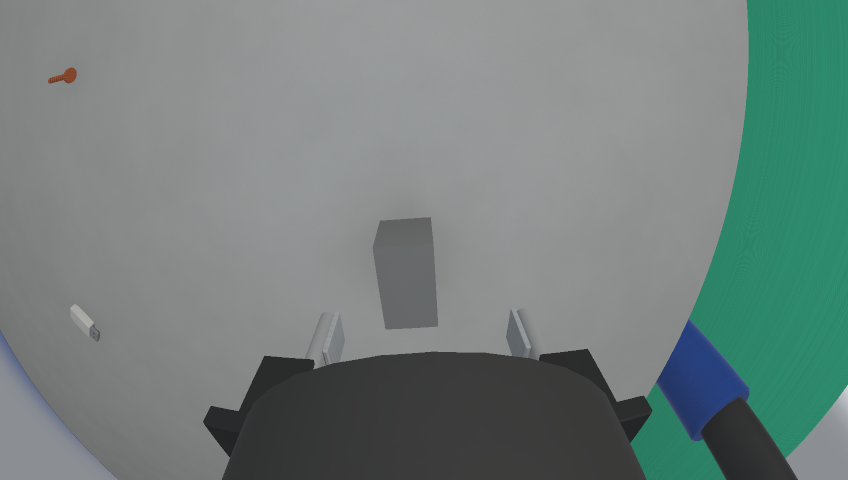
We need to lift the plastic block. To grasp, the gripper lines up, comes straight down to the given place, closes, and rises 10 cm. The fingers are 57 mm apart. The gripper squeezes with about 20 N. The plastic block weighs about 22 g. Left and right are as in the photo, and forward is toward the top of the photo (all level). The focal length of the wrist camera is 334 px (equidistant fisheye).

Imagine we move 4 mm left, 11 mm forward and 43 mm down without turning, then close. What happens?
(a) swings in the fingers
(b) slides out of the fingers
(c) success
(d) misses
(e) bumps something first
c
